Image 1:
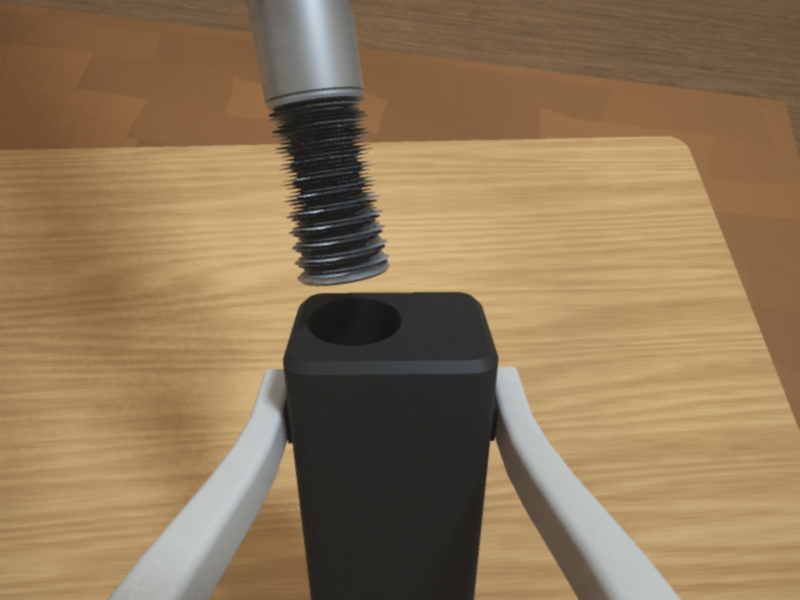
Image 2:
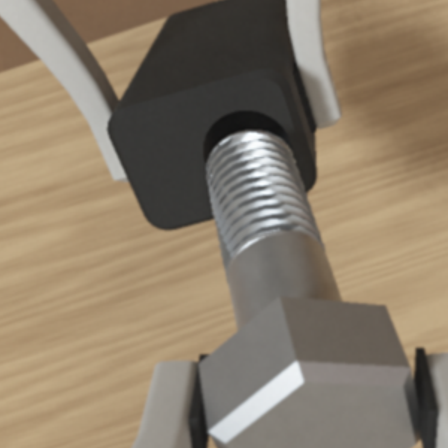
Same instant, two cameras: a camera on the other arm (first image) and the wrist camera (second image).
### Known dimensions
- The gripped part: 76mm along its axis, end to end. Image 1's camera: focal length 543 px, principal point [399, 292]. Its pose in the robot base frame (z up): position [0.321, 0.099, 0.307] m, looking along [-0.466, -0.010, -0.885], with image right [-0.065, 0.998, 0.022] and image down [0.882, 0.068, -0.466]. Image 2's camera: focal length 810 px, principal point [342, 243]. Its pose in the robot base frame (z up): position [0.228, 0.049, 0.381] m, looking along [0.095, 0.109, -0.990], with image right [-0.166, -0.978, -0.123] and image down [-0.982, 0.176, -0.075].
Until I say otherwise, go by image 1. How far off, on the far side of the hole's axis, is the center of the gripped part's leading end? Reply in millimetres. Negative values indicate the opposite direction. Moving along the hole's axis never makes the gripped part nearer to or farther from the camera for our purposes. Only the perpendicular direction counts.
-1.2

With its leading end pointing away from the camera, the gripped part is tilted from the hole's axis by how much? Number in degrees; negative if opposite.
-14.3

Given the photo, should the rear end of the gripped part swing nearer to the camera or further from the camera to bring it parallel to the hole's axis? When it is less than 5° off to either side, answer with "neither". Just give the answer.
Nearer

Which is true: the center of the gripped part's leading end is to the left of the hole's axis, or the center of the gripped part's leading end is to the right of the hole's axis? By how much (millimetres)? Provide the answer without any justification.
Left, 1.7 mm

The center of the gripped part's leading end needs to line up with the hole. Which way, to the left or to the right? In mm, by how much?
Right, 1.7 mm
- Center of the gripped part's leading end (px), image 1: [344, 274]
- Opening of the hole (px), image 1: [354, 320]
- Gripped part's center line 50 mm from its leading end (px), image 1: [302, 18]
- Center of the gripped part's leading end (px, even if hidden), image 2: [249, 166]
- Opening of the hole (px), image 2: [247, 152]
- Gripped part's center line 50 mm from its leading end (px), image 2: [293, 325]
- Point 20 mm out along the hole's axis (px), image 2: [242, 189]
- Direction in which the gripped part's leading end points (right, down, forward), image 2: [-0.24, -0.63, 0.74]
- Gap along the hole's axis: 11.9 mm
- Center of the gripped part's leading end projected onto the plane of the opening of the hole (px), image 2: [252, 145]
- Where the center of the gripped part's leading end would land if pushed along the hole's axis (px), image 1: [347, 323]

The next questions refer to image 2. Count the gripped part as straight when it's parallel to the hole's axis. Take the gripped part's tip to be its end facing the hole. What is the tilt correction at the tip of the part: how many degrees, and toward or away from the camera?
9.0° away from the camera
